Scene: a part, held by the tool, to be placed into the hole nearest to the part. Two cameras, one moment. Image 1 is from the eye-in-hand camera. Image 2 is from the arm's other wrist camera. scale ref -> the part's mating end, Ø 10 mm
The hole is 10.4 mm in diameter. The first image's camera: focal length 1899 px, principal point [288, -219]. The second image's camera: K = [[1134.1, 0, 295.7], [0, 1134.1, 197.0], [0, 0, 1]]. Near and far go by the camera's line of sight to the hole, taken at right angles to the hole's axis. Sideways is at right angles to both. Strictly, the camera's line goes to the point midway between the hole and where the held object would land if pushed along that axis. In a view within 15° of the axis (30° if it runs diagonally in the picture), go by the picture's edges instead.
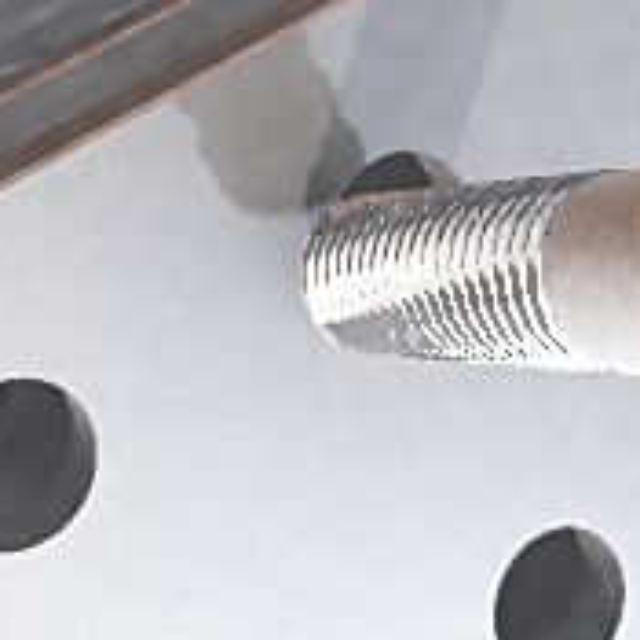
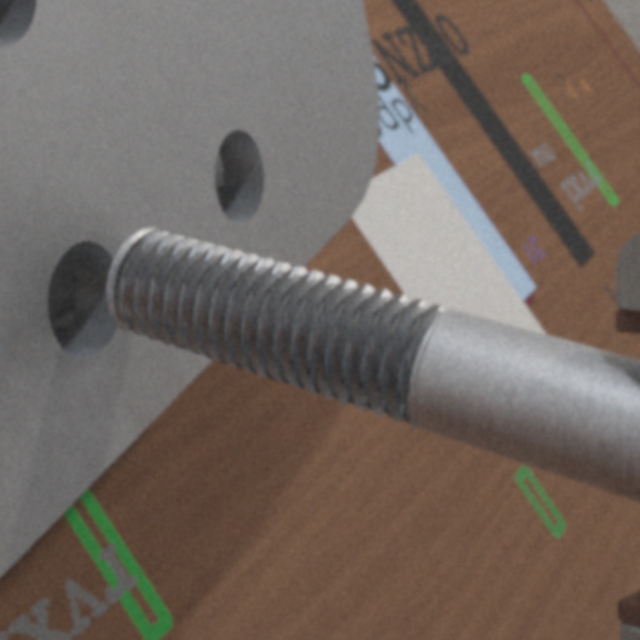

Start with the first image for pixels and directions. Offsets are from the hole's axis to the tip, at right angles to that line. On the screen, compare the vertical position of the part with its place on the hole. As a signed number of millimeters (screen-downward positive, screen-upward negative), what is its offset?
+3.4 mm
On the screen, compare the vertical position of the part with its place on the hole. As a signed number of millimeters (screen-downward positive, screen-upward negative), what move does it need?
-3.4 mm
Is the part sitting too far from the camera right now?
No
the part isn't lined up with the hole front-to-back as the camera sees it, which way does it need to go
back, away from the camera
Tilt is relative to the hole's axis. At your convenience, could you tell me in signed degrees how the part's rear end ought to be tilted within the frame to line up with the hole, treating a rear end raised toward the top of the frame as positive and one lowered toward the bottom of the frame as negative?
-11°
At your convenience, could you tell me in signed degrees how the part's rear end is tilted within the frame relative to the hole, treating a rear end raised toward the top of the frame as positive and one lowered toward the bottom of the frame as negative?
+11°
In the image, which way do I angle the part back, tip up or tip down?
Tip up
